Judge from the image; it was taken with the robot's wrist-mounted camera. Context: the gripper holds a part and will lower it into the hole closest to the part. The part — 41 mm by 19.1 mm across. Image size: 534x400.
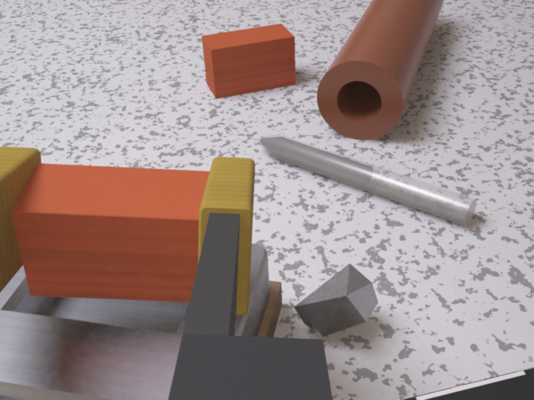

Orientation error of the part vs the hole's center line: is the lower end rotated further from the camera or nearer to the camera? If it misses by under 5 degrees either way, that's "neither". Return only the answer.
neither
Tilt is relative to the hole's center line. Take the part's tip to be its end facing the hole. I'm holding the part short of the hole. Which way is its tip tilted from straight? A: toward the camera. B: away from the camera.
B
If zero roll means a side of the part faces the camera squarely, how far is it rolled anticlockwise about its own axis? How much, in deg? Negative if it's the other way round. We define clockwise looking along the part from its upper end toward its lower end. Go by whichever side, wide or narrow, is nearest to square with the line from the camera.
-15
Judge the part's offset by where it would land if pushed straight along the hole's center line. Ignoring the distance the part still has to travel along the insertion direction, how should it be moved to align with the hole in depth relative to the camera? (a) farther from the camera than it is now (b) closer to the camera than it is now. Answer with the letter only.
a
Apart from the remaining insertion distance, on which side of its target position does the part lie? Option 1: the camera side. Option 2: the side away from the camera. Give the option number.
1
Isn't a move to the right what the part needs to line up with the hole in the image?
No
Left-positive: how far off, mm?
-5 mm
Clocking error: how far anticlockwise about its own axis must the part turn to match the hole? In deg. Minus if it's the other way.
-12
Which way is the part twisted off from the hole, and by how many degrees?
Counterclockwise, 12°
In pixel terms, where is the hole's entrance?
(109, 286)
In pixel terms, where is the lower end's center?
(125, 272)
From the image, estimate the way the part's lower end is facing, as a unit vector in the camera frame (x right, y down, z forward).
[-0.05, 0.81, 0.59]
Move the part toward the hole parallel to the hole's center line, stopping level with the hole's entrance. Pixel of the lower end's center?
(130, 294)
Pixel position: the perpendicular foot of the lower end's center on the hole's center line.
(103, 264)
